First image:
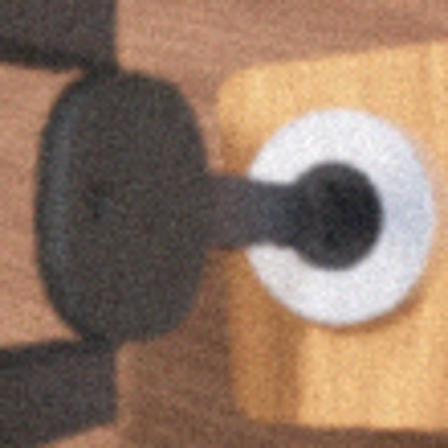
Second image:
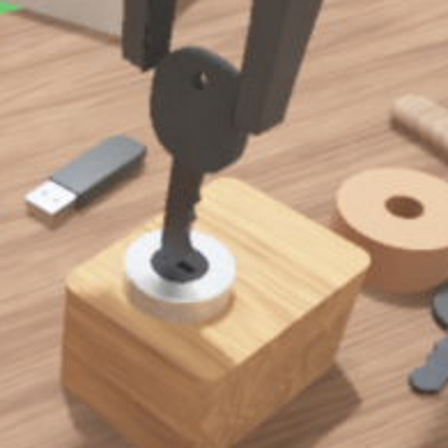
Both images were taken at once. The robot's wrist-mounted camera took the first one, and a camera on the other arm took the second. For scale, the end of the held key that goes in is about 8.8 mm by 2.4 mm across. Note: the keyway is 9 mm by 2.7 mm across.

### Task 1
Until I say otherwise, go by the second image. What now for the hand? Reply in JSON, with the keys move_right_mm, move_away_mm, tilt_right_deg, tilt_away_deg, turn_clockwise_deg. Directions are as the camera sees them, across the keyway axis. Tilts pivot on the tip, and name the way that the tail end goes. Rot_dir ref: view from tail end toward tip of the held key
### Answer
{"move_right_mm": 1.4, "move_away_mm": 2.3, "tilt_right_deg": 1, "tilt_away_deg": -3, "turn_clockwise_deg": -3}
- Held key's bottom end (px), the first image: [303, 219]
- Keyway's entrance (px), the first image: [331, 216]
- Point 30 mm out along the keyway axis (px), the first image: [210, 218]
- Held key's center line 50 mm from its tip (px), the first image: [70, 202]
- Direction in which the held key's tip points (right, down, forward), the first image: [0.46, 0.04, 0.89]
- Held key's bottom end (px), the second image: [174, 260]
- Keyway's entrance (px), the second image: [179, 263]
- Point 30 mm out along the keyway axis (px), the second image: [197, 161]
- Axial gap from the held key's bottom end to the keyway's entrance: 2.7 mm
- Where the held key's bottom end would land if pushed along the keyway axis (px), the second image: [172, 268]
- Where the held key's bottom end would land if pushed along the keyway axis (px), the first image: [313, 219]
